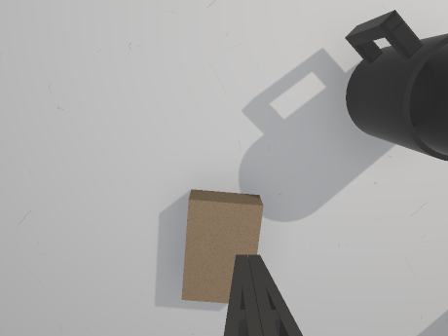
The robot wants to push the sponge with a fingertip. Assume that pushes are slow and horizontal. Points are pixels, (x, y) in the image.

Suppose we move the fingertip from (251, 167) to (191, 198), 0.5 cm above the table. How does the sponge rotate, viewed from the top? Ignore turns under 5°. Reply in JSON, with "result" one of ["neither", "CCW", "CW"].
{"result": "CCW"}
